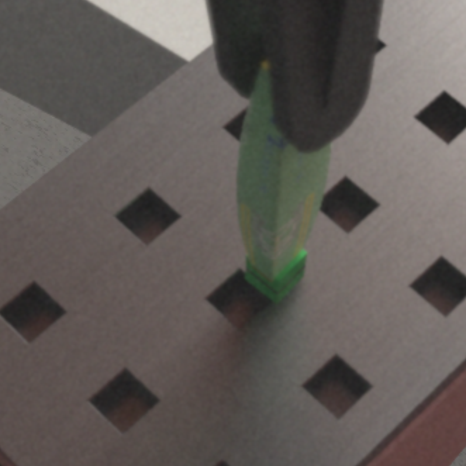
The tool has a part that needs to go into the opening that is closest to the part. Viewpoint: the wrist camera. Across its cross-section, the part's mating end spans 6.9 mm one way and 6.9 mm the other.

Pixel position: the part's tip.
[274, 278]
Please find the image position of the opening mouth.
[239, 299]
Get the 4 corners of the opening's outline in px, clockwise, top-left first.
[205, 298], [239, 269], [273, 299], [239, 329]
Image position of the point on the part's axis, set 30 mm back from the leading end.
[282, 183]
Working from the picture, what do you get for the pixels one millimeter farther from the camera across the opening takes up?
5.4
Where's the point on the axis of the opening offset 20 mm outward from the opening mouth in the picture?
[236, 237]
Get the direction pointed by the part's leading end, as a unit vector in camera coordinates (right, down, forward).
[-0.06, 0.37, 0.93]
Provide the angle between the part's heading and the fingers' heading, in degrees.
4°
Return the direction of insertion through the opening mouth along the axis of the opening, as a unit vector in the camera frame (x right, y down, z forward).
[-0.03, 0.39, 0.92]
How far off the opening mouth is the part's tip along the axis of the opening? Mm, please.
0.3 mm
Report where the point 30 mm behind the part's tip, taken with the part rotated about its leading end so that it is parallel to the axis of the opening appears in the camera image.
[276, 178]
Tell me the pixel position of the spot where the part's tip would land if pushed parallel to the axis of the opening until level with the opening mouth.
[274, 279]
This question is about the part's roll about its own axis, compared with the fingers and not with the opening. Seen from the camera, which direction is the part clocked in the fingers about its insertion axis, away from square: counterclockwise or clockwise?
counterclockwise
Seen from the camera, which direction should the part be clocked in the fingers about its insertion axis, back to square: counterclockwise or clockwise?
clockwise
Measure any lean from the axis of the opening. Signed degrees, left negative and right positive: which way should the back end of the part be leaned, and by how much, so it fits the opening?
-2°
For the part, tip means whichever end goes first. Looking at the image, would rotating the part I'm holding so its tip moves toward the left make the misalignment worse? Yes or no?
Yes
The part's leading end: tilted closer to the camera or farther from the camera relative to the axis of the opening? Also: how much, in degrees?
Farther, 2°
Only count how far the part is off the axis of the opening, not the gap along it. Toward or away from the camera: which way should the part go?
Toward the camera
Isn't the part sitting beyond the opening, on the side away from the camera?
Yes
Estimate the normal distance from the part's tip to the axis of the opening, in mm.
6.9 mm
